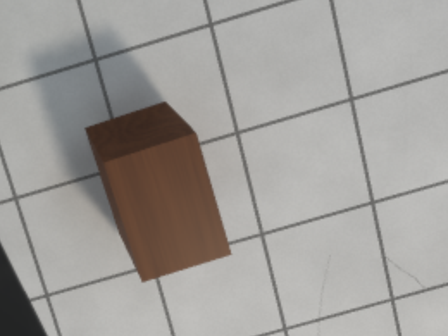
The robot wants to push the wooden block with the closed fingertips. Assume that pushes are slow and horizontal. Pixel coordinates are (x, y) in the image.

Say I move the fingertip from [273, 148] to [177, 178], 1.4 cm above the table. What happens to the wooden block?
It slides along with almost no turn.

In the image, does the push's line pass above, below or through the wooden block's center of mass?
Through it
